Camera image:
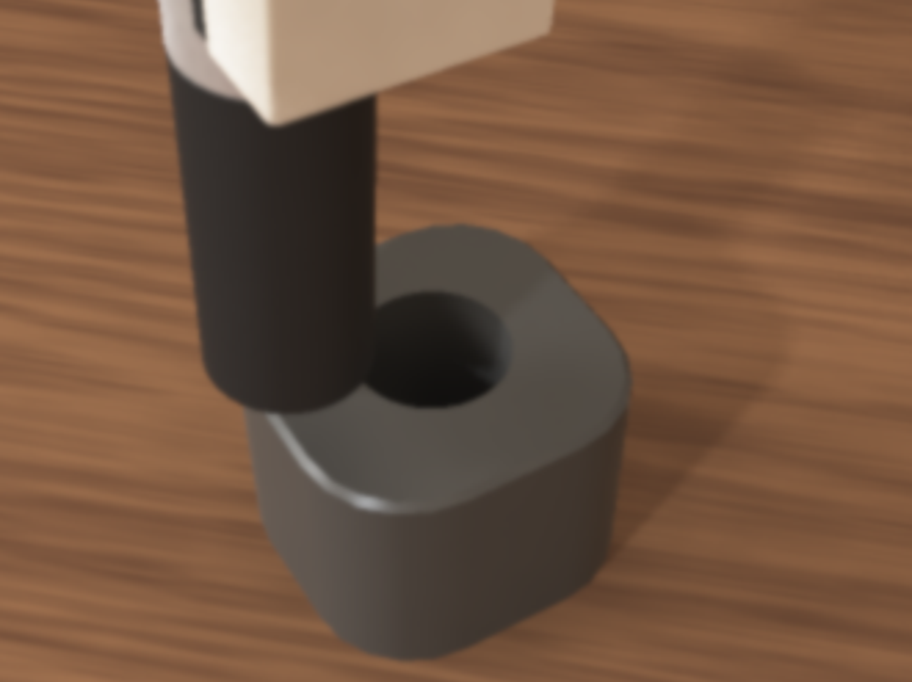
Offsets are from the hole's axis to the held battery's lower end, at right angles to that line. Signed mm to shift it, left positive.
-12.4 mm

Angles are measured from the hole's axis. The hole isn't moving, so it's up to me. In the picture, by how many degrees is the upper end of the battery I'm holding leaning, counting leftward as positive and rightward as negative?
-3°

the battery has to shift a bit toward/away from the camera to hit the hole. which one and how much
away, 7.4 mm
